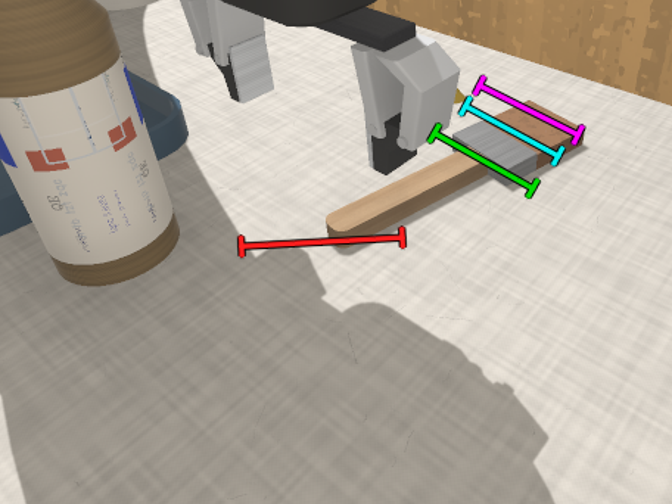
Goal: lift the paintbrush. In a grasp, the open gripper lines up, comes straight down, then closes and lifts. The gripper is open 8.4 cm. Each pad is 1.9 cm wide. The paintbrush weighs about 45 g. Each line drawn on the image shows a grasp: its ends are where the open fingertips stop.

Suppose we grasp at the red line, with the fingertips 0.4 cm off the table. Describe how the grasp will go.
A finger catches its edge, and pushes it aside.
